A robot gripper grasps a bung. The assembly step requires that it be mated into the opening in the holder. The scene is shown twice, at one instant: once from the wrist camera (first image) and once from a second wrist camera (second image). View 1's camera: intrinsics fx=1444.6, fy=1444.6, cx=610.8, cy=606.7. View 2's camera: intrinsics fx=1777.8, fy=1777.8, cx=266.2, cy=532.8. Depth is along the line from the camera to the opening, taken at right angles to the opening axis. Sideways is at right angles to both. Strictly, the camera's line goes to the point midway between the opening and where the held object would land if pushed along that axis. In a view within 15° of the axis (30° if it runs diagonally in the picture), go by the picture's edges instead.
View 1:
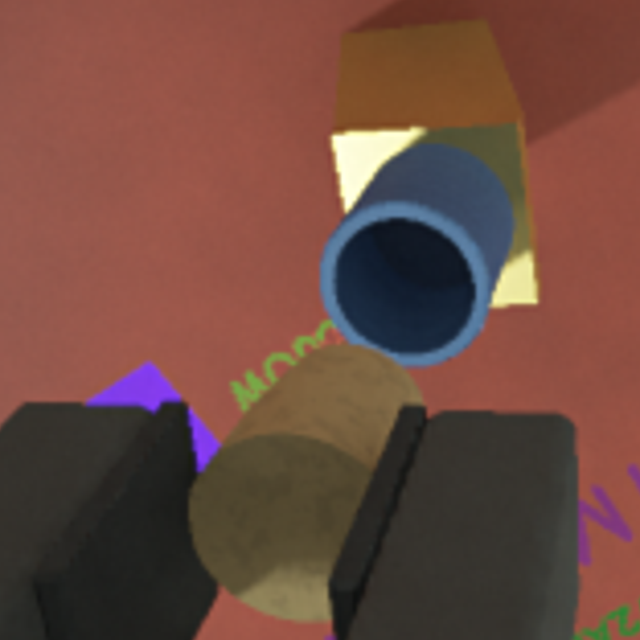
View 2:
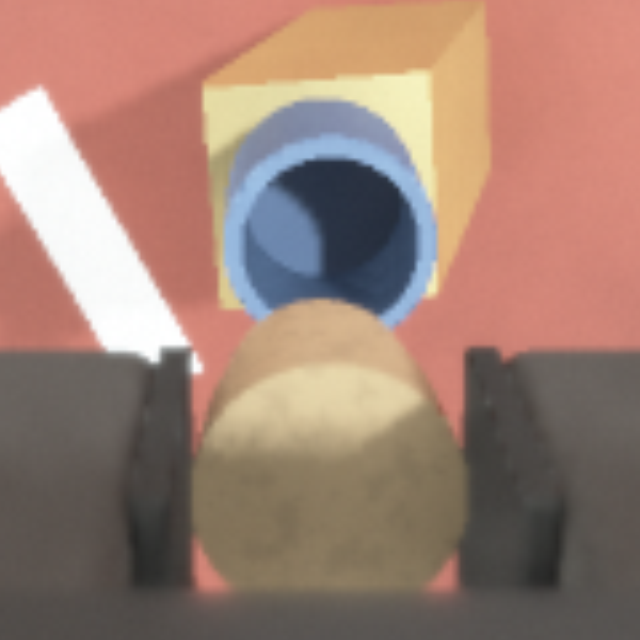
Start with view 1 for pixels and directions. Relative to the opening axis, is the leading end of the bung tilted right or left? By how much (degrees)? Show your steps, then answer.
Leading end at [353, 412]
20 mm back along its center line: [307, 506]
If it were straight, that would be at [307, 506]
The difference has a component of 0.0 px right
At about 11.51 px/mm, that's 0.0 / 11.51 = 0.0 mm
Its rear end leans asin(0.0 / 20) = 0° that way
=> 0°
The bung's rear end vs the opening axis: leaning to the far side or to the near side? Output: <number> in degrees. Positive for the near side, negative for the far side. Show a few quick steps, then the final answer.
If it were straight, the bung would be seen about 28° from end-on
It's seen about 28° from end-on
Its rear end leans 28 - 28 = 0°
=> 0
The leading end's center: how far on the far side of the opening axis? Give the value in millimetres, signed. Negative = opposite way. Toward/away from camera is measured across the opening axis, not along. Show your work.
View 1: leading end at [353, 412], opening at [404, 288]
View 2: leading end at [319, 389], opening at [330, 246]
Let g be the gap along the axis, d the offset away from view 1's camera, and s the offset to the right in view 1
s ≈ 0.9 mm
In view 1 it looks 13.3 mm out along the axis: 0.39 g + 0.92 d - 0.01 s = 13.3
In view 2 it looks 11.0 mm out along the axis: 0.22 g - 0.77 d - 0.6 s = 11.0
Solving: g = 41.5 mm, d = -3.1 mm
=> -3.1
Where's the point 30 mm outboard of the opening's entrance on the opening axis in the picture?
[356, 385]
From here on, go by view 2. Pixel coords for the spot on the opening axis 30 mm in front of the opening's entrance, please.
[342, 325]
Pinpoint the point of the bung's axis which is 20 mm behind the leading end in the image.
[327, 475]
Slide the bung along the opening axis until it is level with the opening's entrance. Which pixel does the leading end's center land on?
[308, 267]
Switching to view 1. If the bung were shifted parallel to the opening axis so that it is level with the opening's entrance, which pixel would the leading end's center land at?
[420, 271]
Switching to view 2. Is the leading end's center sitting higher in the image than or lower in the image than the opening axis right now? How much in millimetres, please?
Lower, 2.1 mm
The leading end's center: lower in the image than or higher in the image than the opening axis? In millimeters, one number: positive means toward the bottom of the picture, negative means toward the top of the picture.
2.1
